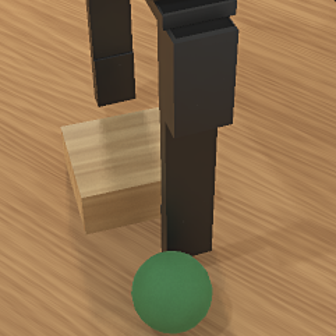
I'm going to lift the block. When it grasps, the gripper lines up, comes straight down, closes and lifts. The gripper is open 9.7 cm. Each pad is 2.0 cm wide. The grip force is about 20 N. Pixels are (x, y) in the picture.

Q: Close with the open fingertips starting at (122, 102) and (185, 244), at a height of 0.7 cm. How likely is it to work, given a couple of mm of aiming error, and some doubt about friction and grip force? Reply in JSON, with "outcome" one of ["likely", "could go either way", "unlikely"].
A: {"outcome": "likely"}
